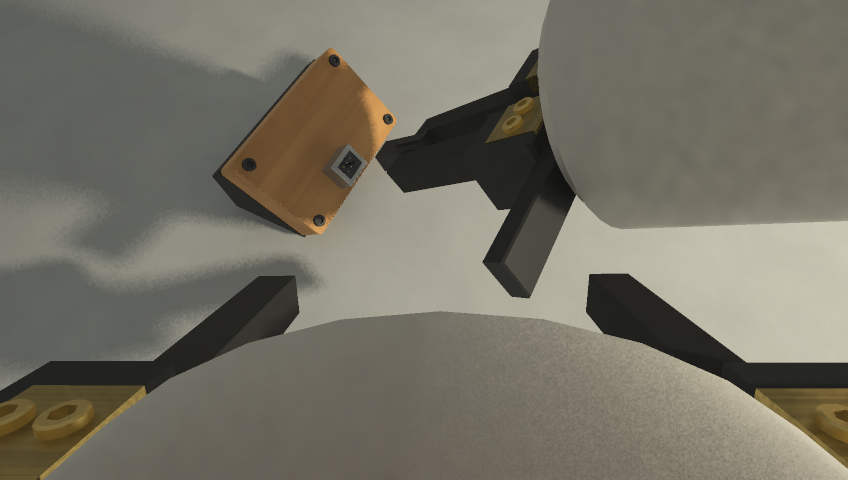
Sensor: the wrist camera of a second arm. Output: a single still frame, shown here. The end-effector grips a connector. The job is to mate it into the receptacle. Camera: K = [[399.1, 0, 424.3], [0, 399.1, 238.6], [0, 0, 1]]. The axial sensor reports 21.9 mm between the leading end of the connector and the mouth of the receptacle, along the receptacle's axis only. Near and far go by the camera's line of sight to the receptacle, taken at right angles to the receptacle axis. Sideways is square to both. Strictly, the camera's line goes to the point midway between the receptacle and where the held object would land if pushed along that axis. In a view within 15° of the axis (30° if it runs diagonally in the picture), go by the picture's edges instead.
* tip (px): (384, 156)
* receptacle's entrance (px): (350, 164)
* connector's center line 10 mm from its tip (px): (401, 153)
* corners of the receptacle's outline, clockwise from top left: (349, 150), (362, 162), (350, 179), (337, 167)
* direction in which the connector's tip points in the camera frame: [-0.79, 0.02, 0.61]
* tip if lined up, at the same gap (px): (374, 157)
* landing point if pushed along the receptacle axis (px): (360, 164)
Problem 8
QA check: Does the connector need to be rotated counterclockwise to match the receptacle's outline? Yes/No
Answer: Yes
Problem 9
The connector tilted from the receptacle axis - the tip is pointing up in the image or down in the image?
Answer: up
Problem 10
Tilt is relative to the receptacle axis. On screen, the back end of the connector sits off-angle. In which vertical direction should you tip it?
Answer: Up
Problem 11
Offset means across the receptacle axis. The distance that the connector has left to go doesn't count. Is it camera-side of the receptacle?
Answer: No.
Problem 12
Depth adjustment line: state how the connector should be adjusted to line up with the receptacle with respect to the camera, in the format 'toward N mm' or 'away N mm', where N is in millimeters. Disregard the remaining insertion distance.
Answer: toward 5.6 mm
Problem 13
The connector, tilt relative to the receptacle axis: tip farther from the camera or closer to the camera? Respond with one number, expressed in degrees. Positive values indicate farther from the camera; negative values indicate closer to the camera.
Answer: -11
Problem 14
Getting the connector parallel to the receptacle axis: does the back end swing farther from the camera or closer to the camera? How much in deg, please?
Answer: 11° closer
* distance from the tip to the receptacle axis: 5.7 mm
